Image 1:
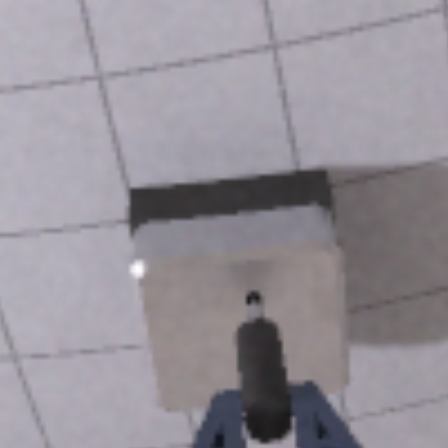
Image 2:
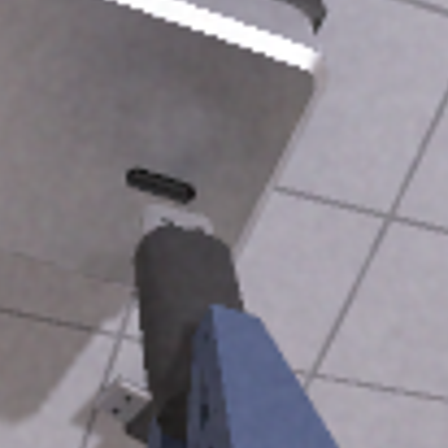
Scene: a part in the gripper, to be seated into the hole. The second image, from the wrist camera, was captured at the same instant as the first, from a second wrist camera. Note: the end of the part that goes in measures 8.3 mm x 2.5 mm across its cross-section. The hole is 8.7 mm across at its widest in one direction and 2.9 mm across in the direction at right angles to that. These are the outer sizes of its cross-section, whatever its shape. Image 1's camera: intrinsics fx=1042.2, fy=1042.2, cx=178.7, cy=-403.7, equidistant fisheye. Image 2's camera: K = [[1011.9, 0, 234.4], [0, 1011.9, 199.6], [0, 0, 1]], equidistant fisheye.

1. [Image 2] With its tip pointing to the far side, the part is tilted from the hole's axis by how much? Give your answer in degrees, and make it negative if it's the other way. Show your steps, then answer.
If it were straight, the part would be seen about 34° from end-on
It's seen about 36° from end-on
Its back end leans 36 - 34 = 2° to the far side, so its tip points to the near side
Final answer: -2
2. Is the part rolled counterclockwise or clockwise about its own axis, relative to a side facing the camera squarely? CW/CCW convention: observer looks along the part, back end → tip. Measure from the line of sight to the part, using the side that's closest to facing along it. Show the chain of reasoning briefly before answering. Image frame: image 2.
Across its tip, its midline runs from (142, 208) to (209, 226)
Square to the camera, that would run from (140, 223) to (211, 211)
So it's rolled about 29° clockwise
Final answer: clockwise
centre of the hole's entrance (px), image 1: (254, 309)
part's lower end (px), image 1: (255, 320)
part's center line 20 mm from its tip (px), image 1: (263, 382)
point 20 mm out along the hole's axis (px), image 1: (262, 375)
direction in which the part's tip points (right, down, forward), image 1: [0.00, 0.12, 0.99]
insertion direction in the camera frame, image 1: [0.00, 0.04, 1.00]
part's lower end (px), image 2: (176, 217)
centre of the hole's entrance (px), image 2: (160, 185)
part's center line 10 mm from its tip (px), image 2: (185, 273)
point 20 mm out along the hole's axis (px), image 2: (162, 290)
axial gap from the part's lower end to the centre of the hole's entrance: 5.8 mm
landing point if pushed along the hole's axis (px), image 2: (174, 190)
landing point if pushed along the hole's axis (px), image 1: (253, 302)
